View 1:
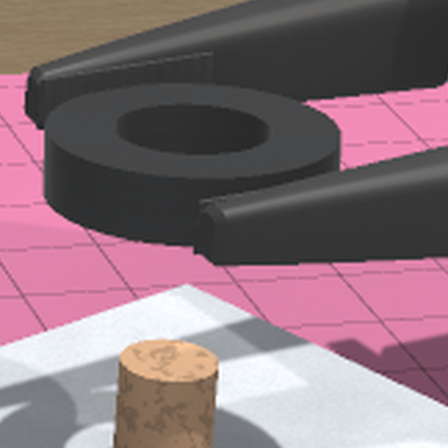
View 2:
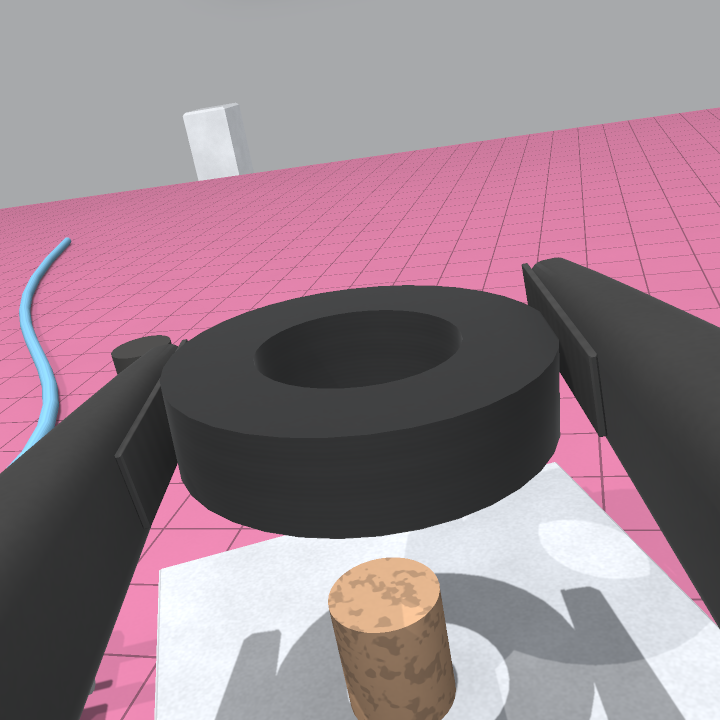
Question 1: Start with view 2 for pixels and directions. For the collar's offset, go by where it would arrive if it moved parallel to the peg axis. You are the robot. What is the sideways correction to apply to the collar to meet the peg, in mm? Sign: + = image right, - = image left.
-2.0 mm
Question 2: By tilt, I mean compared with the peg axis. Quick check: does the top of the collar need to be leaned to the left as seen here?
Yes.
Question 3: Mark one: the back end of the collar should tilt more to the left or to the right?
left
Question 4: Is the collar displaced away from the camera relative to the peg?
No
